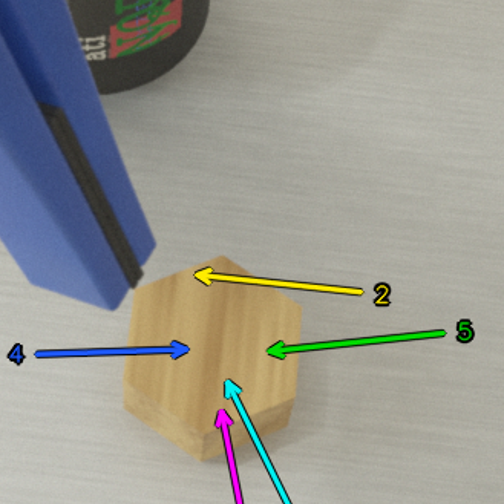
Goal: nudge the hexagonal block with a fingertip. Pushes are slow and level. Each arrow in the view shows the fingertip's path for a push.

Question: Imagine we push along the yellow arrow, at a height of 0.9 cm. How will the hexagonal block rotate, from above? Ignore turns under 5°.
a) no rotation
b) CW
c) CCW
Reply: c
